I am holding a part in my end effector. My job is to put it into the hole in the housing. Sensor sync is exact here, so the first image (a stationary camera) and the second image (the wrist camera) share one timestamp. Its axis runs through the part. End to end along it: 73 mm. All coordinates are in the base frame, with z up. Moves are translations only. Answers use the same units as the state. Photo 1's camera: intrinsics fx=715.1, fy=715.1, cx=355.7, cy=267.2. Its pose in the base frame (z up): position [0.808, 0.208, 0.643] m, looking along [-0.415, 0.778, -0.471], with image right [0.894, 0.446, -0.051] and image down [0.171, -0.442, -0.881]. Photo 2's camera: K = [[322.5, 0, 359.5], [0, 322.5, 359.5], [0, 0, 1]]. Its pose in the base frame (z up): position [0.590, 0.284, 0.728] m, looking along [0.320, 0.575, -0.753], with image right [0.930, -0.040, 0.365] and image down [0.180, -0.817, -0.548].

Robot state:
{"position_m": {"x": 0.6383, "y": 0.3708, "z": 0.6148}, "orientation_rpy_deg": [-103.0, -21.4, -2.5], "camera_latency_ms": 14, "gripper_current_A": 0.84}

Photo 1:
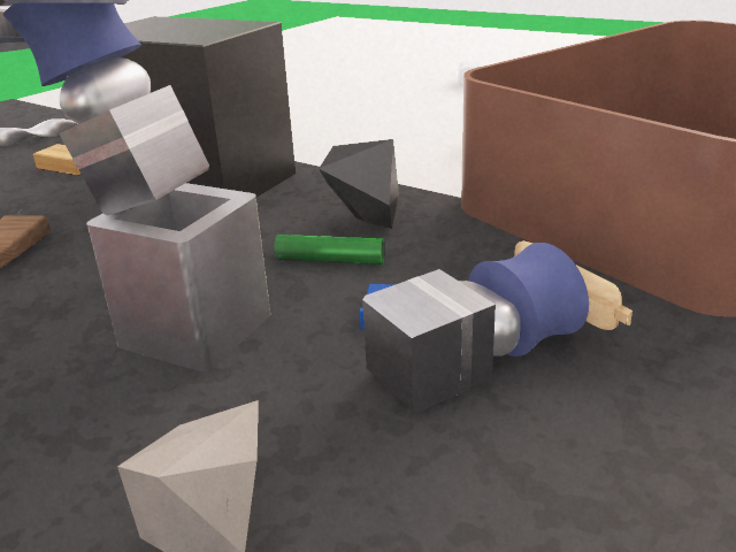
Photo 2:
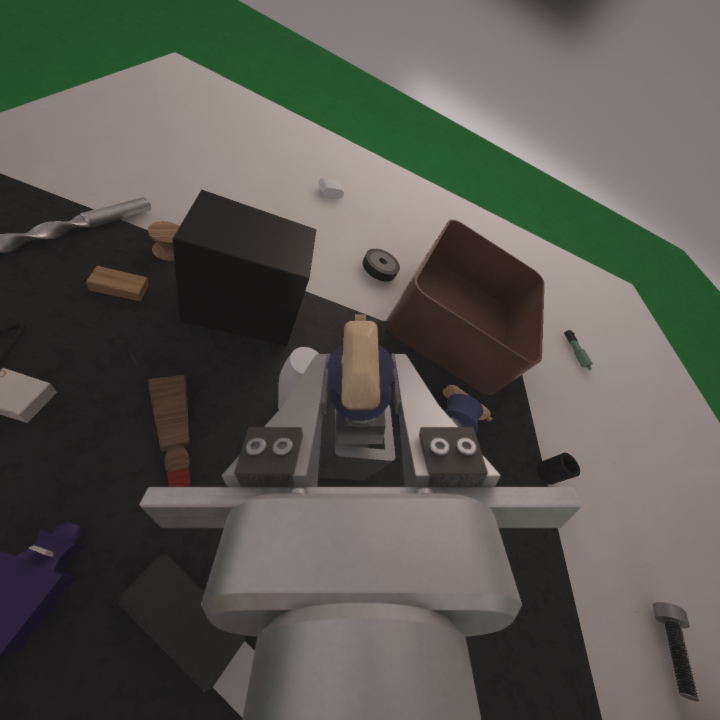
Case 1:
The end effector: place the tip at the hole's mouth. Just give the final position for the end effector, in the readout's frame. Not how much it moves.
{"x": 0.6429, "y": 0.3712, "z": 0.6099}

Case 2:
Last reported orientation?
[-103.0, -21.4, -2.5]
